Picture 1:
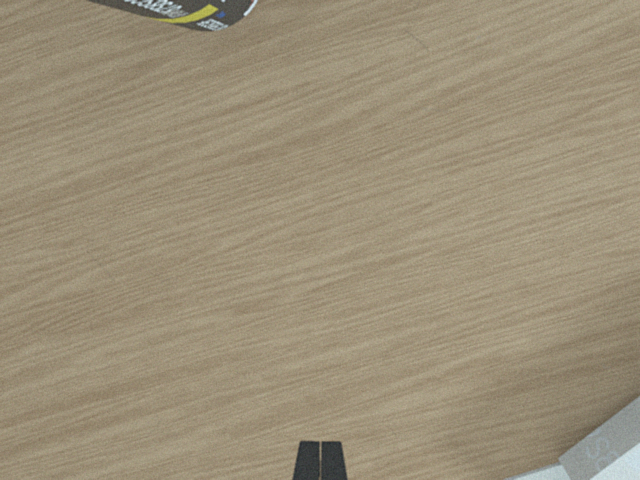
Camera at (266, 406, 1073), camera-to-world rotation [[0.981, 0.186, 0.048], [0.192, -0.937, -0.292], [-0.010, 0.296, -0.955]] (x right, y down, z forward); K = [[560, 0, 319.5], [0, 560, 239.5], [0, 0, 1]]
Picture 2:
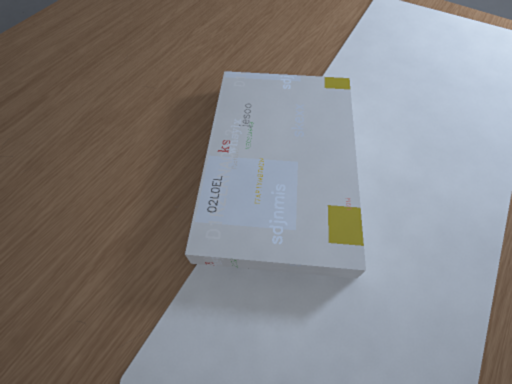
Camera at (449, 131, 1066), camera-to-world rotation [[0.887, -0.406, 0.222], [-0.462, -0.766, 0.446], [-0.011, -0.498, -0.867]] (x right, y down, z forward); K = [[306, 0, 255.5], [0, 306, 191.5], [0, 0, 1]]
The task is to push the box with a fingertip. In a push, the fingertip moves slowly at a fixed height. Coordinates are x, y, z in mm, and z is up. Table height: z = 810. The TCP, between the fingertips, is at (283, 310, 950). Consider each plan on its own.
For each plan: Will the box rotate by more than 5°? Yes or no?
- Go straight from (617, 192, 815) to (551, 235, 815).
Yes
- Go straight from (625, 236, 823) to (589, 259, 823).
No
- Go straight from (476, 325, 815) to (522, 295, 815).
No
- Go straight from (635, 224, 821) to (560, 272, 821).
No
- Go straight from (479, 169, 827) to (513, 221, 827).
No
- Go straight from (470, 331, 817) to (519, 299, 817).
No
